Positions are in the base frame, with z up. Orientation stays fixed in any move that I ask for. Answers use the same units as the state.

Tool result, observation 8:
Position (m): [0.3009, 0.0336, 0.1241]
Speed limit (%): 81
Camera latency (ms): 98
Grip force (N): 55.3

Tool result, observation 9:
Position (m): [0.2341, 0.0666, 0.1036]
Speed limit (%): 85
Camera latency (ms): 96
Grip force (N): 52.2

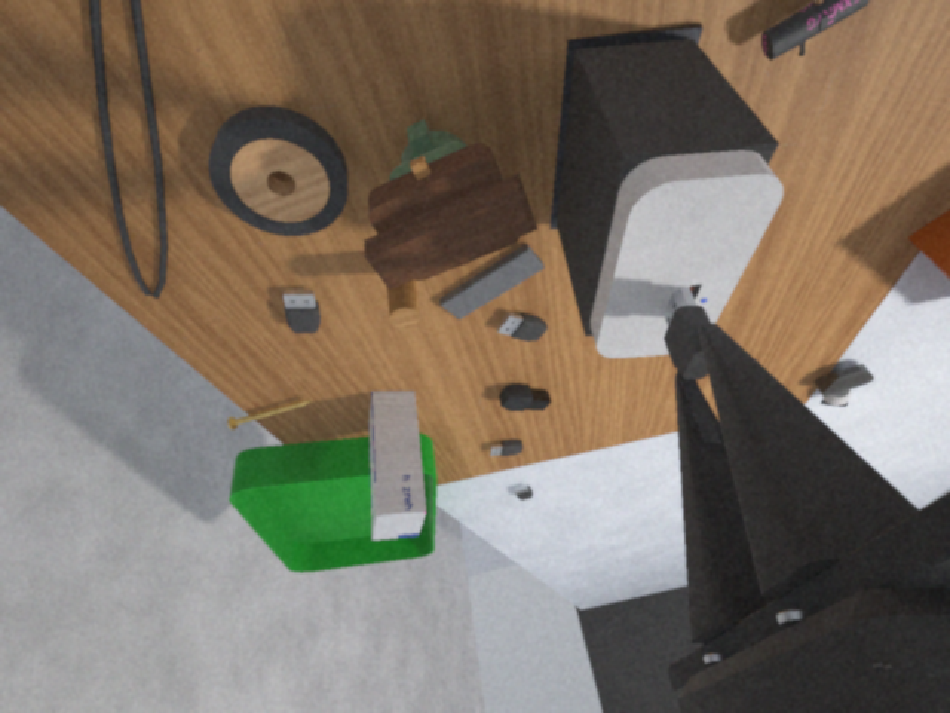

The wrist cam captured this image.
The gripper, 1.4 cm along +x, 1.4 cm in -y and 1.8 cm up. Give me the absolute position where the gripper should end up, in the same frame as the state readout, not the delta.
[0.2481, 0.0526, 0.1216]

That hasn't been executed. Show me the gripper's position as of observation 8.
[0.3009, 0.0336, 0.1241]
